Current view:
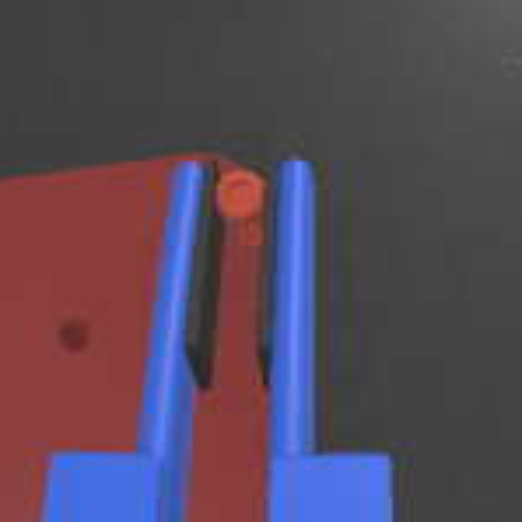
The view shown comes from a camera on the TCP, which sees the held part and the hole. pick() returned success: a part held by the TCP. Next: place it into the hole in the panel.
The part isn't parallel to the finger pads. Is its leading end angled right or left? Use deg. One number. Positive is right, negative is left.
0
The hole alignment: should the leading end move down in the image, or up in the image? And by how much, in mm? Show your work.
Leading end at [254, 232], hole at [73, 335]
Gap along the axis ≈ 4.3 mm
Pushed straight in, it lands at [256, 238]
Its miss has a component of 100.3 px up in the image
Scale that way ≈ 4.75 px/mm
Offset = 100.3 / 4.75 = 21.1 mm
Answer: 21.1 mm down
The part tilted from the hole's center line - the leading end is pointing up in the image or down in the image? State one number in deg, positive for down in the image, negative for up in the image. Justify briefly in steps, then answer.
Leading end at [254, 232]
20 mm back along its center line: [242, 200]
If it were straight, that would be at [242, 200]
The difference has a component of 0.0 px down in the image
At about 5.33 px/mm, that's 0.0 / 5.33 = 0.0 mm
Its tail end leans asin(0.0 / 20) = 0° that way
Answer: 0
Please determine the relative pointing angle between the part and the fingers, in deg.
68
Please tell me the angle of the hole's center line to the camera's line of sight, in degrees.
21
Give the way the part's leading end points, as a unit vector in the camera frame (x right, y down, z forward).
[-0.01, 0.30, 0.95]
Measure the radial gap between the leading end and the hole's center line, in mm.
43.4
